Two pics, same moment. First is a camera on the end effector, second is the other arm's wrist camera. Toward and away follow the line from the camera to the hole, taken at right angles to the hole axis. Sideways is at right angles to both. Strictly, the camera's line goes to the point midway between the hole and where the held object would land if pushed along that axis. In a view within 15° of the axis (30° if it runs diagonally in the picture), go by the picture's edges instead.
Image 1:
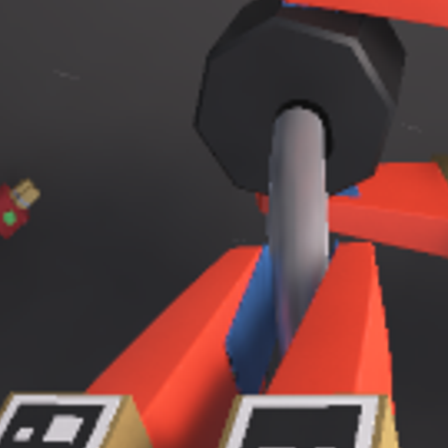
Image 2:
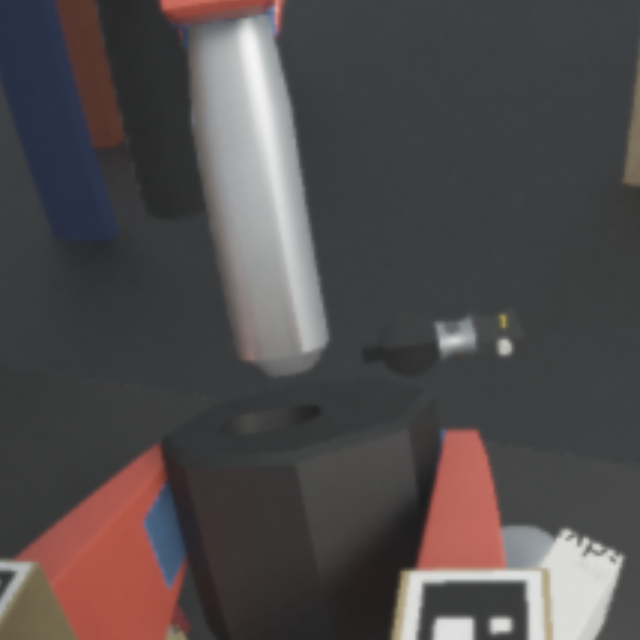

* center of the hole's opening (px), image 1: (303, 134)
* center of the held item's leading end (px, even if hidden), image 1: (298, 132)
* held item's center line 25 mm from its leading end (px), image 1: (297, 186)
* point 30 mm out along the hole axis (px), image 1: (280, 196)
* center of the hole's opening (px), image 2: (269, 419)
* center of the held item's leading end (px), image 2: (287, 367)
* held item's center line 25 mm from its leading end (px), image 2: (259, 226)
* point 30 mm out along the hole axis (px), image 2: (241, 249)
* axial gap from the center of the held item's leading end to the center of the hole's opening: 8.7 mm
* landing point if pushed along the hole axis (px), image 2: (296, 416)
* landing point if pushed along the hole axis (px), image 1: (304, 116)
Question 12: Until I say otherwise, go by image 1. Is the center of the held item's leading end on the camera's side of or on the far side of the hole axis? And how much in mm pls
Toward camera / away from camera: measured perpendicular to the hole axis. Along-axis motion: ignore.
4.7 mm to the camera's side
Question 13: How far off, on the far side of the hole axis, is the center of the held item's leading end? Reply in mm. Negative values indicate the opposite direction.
-4.7
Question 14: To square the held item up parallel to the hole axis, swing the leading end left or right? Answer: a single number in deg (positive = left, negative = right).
-9
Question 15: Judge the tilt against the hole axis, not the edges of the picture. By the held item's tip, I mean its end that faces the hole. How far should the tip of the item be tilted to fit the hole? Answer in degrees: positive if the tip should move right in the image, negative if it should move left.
+9°
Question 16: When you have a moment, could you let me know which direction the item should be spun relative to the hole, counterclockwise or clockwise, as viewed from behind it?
Counterclockwise
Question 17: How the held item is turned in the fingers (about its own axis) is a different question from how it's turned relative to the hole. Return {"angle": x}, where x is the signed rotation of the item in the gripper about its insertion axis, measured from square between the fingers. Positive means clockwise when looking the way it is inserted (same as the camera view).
{"angle": 8}
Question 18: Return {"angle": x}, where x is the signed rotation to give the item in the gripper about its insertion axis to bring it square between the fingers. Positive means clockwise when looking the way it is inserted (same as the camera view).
{"angle": -8}
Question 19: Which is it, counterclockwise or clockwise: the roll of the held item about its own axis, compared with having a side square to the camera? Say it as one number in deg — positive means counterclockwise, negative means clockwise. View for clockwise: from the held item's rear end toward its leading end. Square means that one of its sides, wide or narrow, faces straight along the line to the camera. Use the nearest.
+2
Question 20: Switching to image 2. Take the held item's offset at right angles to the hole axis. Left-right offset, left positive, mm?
-4.7 mm
